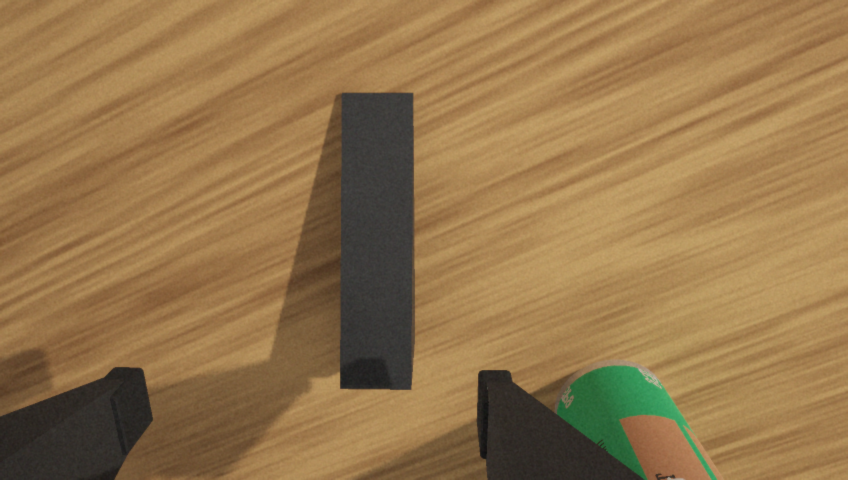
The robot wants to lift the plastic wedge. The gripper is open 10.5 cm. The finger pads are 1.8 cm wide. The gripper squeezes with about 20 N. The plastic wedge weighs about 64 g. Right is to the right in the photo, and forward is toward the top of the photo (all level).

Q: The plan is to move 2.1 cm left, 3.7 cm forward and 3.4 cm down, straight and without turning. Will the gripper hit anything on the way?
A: No
